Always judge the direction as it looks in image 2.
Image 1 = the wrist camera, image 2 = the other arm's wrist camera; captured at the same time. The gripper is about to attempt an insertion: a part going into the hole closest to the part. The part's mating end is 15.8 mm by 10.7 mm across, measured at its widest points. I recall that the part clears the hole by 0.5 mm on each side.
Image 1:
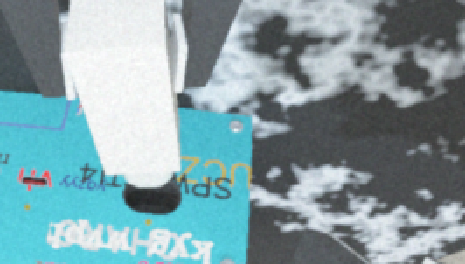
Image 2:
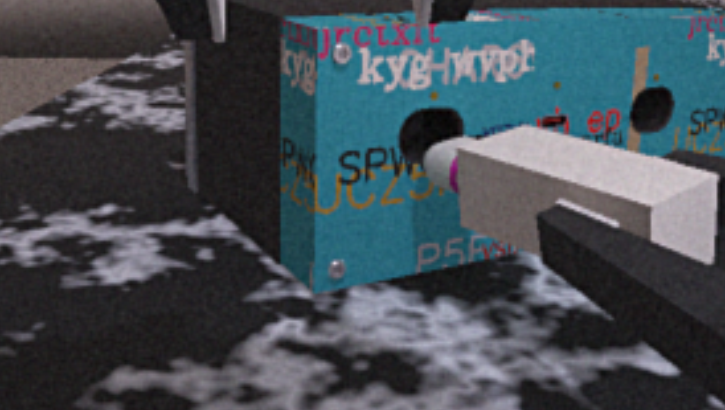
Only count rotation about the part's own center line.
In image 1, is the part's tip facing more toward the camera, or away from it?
away

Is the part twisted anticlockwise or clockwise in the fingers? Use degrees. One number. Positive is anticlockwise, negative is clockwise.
-6.3
